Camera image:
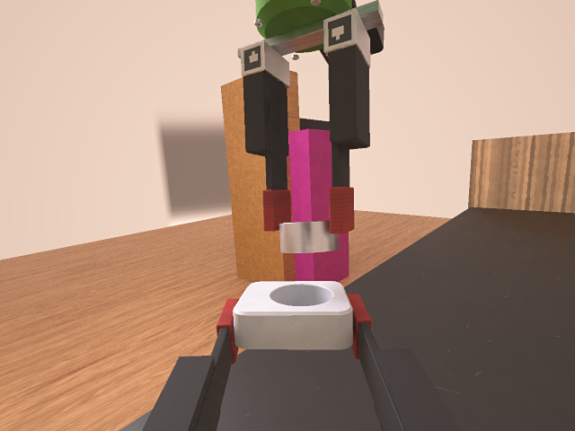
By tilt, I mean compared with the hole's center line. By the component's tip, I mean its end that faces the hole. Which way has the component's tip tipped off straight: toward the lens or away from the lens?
Toward the lens, by 6.1°.
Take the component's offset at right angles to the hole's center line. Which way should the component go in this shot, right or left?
It should go left.
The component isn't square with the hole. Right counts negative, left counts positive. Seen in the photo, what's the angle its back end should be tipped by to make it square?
-2.2°
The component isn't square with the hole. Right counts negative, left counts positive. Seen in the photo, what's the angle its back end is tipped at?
2.2°
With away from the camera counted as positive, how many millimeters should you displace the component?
-10.6 mm
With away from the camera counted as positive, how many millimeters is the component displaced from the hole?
10.6 mm
